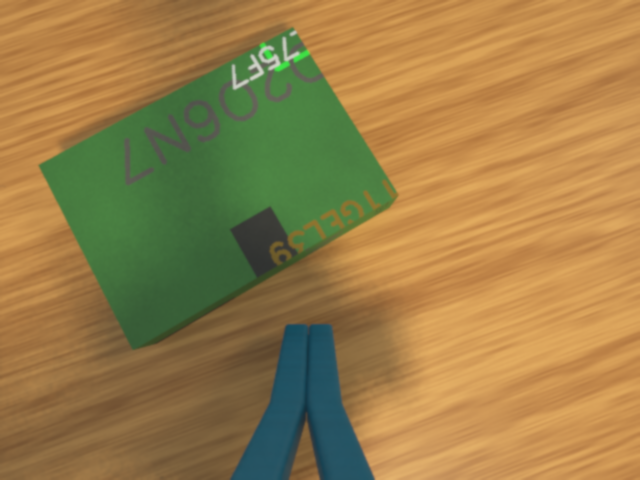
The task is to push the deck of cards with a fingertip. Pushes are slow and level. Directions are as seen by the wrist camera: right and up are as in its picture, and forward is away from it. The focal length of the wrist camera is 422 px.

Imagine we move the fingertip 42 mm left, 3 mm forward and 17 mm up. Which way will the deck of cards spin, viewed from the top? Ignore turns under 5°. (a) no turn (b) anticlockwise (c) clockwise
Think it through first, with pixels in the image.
The push goes from (308, 336) to (178, 280).
In the image, it goes mostly left.
The center of mass is at (224, 187).
The push's line passes below the center of mass.
Pushing left, below the center of mass, turns it clockwise.
Answer: c

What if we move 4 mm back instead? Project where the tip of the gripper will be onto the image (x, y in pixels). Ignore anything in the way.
(308, 339)

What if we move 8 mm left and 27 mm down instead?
(283, 421)

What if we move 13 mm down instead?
(308, 378)
